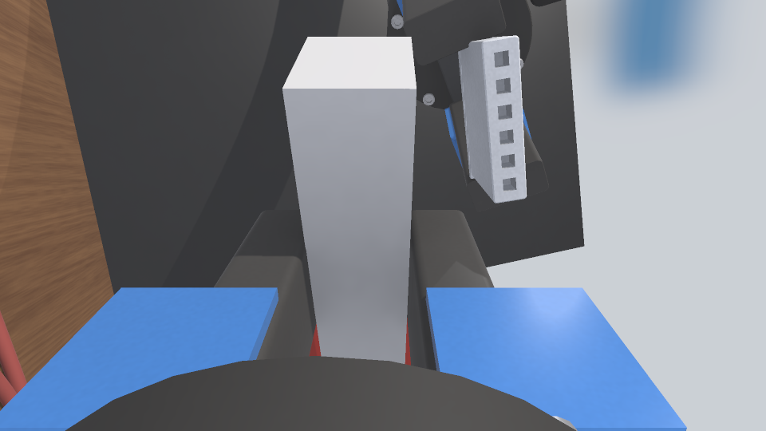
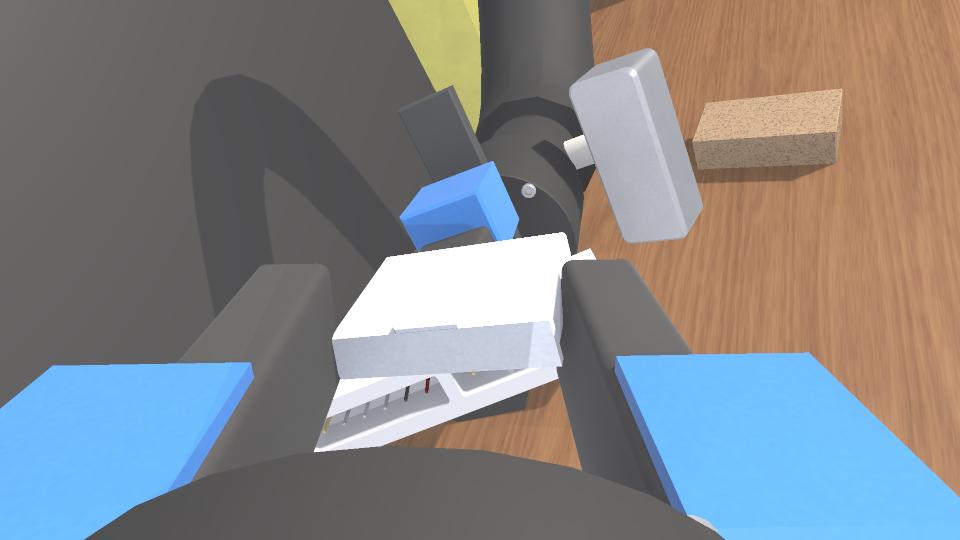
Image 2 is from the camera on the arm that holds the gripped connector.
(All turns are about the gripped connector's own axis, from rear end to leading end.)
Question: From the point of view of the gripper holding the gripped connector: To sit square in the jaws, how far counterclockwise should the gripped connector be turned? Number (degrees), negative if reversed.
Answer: -16

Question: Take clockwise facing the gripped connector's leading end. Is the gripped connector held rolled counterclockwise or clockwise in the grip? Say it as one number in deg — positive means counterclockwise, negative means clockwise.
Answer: -16

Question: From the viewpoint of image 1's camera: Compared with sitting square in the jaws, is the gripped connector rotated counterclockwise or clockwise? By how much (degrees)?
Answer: 16 degrees clockwise

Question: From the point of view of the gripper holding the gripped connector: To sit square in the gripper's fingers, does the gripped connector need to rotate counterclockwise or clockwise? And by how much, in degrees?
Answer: 16 degrees clockwise

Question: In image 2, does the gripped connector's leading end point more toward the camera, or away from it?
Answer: away
